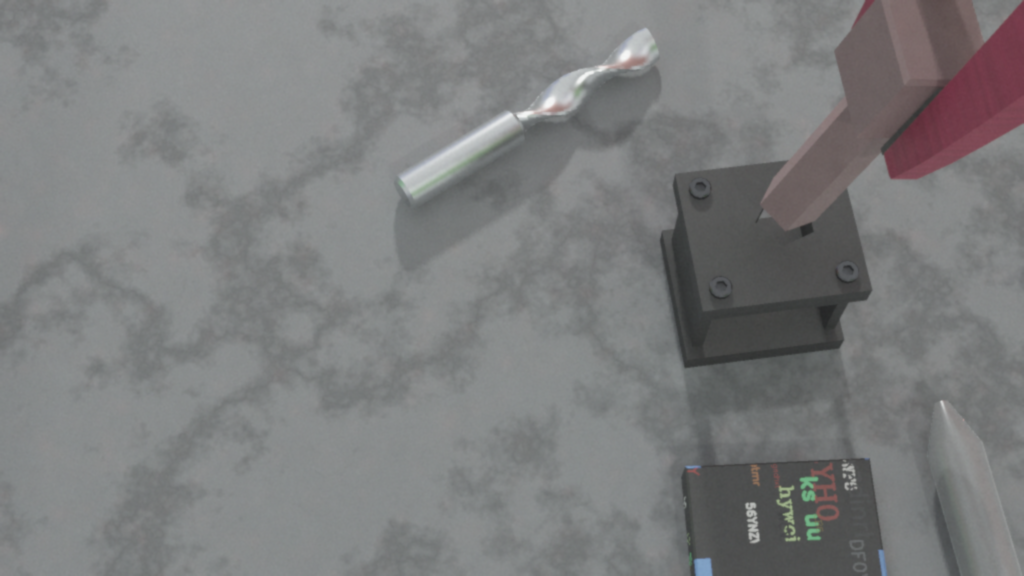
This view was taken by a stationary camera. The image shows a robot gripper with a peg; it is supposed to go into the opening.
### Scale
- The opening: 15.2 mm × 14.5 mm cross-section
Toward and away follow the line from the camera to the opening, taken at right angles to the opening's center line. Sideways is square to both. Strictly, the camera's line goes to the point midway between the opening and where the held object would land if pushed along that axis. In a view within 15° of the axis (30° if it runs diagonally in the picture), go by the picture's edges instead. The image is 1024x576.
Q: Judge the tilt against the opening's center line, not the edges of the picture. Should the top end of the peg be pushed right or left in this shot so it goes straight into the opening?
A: Left.
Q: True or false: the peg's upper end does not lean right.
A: false
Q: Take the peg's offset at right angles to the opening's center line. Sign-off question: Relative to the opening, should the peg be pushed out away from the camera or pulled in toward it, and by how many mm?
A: Out away from the camera, 3 mm
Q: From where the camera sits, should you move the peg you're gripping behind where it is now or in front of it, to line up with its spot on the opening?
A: Behind
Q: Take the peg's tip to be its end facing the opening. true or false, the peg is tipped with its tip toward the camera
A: true
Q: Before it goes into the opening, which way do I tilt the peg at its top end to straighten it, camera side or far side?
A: Camera side
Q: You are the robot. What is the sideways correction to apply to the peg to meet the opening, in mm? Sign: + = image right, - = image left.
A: +1 mm
